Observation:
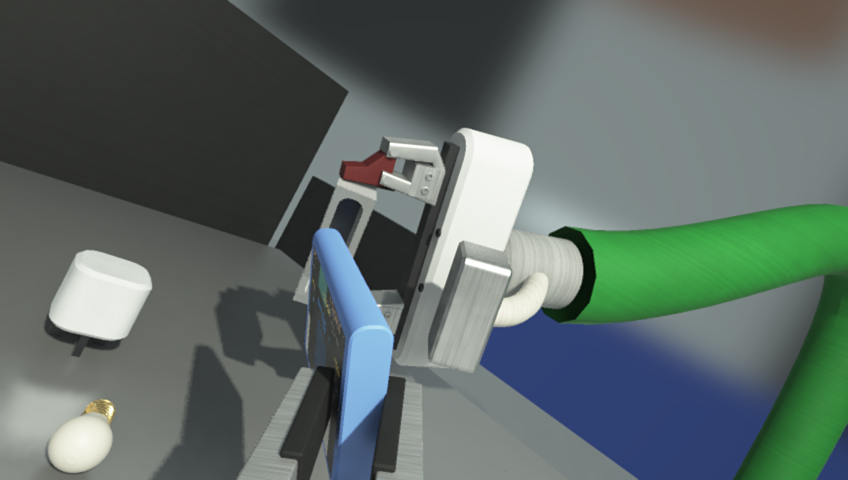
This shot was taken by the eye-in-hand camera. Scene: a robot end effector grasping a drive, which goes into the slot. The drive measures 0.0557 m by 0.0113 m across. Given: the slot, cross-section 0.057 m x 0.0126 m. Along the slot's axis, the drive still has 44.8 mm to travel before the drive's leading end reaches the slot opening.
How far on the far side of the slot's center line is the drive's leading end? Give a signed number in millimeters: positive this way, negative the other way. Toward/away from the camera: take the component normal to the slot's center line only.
+3
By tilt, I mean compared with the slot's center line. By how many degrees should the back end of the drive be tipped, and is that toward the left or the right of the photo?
12°, toward the left.
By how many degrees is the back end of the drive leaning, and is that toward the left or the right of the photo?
12°, toward the right.
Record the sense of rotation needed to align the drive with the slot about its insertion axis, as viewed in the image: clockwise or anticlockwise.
clockwise
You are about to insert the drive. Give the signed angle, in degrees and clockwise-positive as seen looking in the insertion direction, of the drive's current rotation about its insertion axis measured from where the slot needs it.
-15°
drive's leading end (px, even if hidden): [322, 292]
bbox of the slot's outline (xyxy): [302, 194, 366, 304]
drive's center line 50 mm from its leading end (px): [341, 354]
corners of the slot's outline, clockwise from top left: [341, 194], [366, 204], [325, 304], [302, 296]
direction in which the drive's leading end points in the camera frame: [-0.31, -0.31, 0.90]
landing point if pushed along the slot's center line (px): [331, 256]
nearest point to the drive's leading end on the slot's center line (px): [324, 286]
